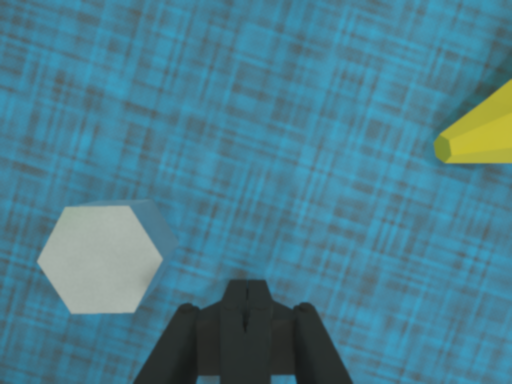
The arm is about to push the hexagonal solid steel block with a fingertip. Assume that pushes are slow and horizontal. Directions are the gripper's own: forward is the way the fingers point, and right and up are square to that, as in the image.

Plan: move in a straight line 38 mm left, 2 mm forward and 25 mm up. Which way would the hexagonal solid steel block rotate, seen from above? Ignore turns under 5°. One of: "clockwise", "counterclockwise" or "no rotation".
counterclockwise

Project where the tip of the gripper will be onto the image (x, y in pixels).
(158, 246)

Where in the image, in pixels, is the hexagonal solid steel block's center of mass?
(115, 251)
